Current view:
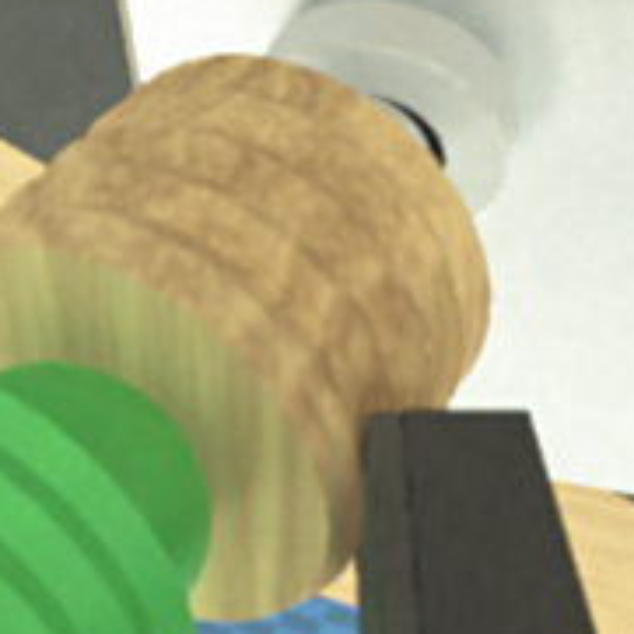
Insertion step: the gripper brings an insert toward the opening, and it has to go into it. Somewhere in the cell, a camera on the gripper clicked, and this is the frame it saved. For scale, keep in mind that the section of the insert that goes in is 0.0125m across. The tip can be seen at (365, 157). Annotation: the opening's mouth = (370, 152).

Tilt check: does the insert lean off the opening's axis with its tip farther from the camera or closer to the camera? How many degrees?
farther, 8°
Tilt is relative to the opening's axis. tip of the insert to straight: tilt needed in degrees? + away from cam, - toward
-8°
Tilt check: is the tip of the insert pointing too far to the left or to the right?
right
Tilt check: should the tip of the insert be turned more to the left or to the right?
left
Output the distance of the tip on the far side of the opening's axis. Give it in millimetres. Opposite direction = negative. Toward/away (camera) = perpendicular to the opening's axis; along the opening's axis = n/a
-1.9
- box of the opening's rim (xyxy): [297, 94, 445, 205]
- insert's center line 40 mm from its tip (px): (90, 475)
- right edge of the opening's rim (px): (443, 174)
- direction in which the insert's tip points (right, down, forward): [0.49, -0.55, 0.68]
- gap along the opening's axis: 2.6 mm
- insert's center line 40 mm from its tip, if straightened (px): (233, 587)
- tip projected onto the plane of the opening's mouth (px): (372, 135)
